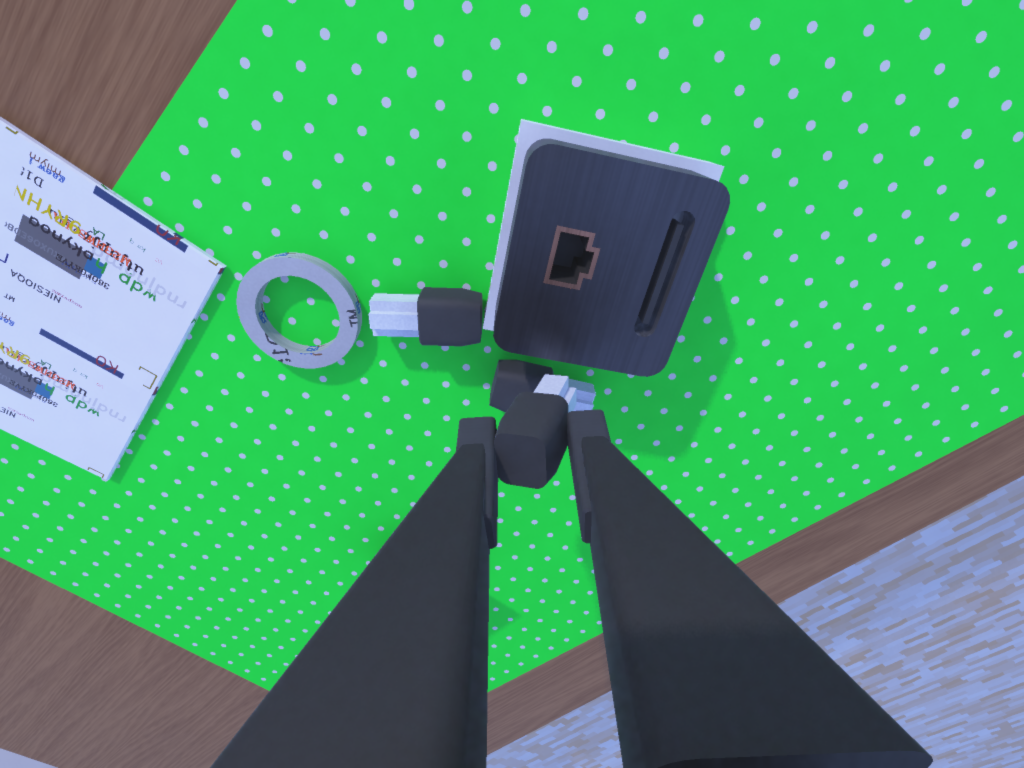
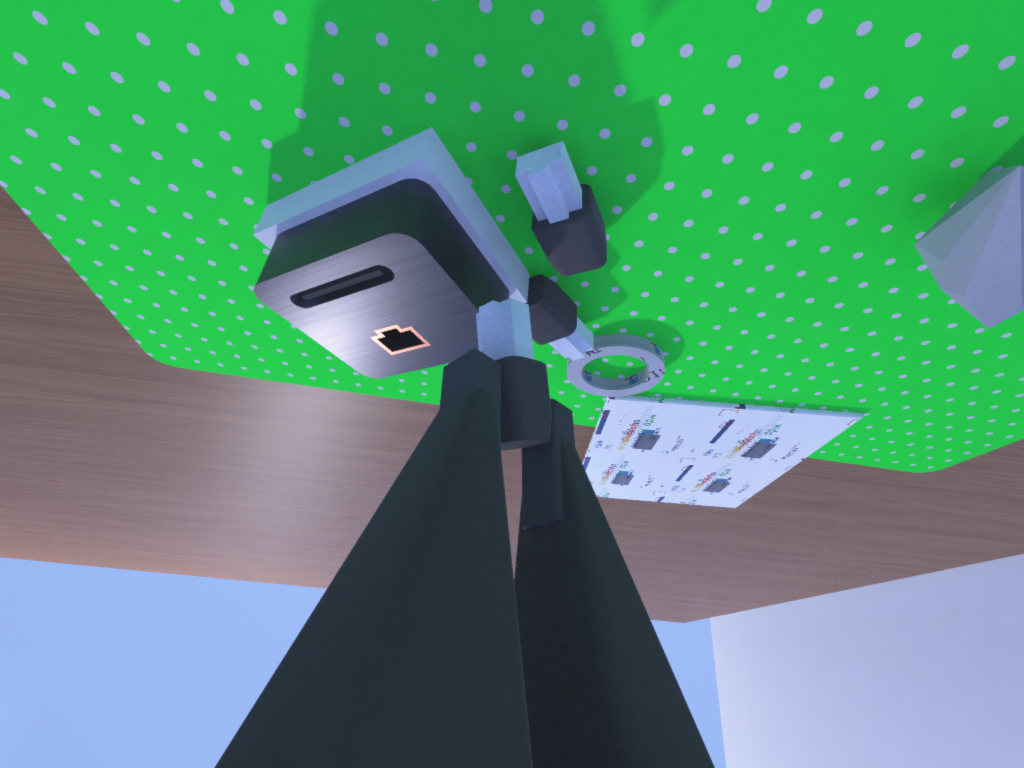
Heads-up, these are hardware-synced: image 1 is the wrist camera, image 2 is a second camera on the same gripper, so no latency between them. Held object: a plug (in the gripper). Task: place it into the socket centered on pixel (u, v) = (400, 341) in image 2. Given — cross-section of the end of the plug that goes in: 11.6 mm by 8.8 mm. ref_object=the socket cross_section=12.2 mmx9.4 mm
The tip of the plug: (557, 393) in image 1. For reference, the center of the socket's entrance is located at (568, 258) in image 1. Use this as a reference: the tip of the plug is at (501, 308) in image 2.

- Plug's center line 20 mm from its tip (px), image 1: (537, 430)
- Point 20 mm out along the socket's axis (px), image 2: (386, 402)
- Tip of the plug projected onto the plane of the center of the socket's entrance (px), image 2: (503, 297)
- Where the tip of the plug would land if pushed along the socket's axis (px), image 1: (556, 387)
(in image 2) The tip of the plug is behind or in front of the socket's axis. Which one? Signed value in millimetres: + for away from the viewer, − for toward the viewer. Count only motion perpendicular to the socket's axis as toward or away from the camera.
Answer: -28
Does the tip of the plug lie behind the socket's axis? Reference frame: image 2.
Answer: No
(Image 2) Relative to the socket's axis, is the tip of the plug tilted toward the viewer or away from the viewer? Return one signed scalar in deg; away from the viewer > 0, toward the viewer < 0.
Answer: -14
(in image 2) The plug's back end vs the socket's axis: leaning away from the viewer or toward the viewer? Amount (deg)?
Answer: 14° away
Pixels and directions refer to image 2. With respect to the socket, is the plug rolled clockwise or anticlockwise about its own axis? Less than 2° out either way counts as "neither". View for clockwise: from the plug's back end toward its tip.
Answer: Anticlockwise
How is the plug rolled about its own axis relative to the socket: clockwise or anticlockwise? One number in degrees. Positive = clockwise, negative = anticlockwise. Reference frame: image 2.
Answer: -16
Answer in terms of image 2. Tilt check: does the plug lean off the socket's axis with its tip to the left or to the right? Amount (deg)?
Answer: 13° left
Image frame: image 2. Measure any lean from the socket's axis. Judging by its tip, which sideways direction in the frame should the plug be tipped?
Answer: Right
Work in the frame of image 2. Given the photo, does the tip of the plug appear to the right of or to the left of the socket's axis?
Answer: Right
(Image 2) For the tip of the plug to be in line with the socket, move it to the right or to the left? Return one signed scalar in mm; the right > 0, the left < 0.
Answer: -25
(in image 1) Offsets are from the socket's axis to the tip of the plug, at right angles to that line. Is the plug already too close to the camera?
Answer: No
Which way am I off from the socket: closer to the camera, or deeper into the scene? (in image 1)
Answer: Deeper into the scene.
